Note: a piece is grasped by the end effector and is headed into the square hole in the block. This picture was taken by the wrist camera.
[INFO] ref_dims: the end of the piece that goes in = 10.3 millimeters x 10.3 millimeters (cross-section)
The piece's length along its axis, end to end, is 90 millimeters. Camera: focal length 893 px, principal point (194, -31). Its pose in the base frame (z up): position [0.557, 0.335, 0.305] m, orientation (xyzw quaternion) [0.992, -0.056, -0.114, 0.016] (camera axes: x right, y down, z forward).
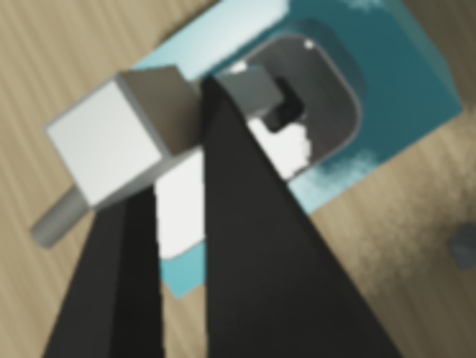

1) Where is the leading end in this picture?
(255, 93)
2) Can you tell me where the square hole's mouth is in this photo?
(276, 106)
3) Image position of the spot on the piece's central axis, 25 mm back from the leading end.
(227, 102)
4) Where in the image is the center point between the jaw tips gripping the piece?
(177, 109)
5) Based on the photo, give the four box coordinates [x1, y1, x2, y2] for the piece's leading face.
[226, 63, 285, 123]
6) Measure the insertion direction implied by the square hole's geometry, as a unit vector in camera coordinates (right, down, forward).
[0.22, -0.05, 0.97]
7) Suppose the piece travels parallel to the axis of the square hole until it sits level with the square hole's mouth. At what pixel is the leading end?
(262, 86)
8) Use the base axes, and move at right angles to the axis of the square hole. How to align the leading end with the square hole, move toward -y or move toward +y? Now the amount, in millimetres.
5 mm -y
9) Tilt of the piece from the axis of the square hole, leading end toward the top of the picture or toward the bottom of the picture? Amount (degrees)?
6 degrees down
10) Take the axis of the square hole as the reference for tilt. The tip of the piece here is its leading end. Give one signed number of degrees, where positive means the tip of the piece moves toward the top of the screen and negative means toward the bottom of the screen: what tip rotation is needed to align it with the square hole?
6
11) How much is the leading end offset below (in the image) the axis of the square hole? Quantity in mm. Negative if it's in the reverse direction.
-5
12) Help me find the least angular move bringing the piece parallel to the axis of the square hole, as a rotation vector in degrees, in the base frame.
[6, 4, 0]
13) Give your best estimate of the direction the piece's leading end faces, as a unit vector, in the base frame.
[0.07, -0.11, -0.99]
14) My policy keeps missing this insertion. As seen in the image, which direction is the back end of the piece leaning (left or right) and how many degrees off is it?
Left, 5 degrees
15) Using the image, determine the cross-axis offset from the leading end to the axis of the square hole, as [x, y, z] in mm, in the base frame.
[3.1, -5.1, 0.0]
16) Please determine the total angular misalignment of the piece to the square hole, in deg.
7
